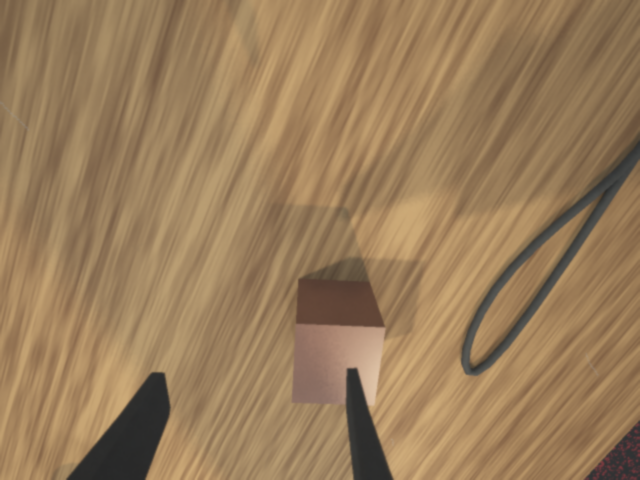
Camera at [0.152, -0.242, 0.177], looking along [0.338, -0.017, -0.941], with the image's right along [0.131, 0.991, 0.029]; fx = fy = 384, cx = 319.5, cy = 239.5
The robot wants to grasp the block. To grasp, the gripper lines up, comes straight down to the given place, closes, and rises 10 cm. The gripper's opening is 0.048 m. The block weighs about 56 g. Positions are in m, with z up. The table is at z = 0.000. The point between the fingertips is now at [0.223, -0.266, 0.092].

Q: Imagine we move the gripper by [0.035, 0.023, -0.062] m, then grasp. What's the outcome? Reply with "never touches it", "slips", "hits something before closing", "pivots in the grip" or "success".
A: success

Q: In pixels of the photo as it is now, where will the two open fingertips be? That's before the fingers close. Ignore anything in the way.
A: [285, 347] and [390, 345]
